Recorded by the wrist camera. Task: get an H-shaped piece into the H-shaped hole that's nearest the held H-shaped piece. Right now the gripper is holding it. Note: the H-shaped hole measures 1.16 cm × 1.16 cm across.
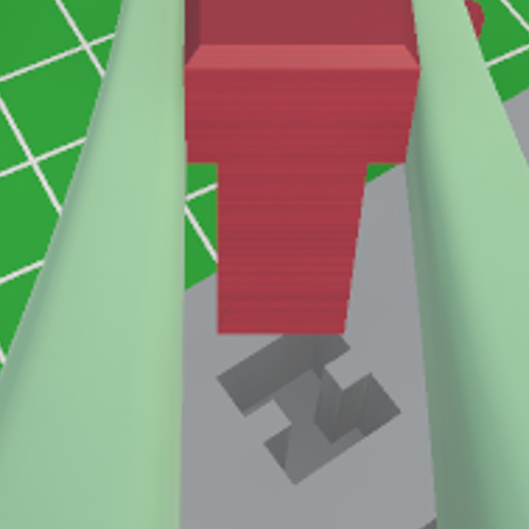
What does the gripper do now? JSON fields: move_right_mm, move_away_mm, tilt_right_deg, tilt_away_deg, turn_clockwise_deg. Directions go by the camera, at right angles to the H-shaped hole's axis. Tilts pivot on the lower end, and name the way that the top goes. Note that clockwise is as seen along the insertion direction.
{"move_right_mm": 3.9, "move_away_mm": -3.8, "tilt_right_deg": 2, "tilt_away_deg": -2, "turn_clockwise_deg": -34}
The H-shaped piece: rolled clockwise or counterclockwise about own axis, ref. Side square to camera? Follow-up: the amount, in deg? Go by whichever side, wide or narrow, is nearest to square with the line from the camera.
Counterclockwise, 5°
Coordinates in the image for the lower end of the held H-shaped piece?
(278, 280)
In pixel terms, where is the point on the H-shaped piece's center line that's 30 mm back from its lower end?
(293, 39)
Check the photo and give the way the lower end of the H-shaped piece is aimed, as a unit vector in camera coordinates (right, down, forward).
[0.00, 0.67, 0.74]
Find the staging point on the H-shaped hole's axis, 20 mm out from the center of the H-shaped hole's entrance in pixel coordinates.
(328, 279)
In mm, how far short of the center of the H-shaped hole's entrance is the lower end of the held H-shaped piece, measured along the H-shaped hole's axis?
11.9 mm
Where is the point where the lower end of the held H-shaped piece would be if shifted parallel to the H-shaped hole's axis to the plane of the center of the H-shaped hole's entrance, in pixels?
(270, 347)
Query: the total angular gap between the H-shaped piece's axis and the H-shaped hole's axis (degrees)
3°
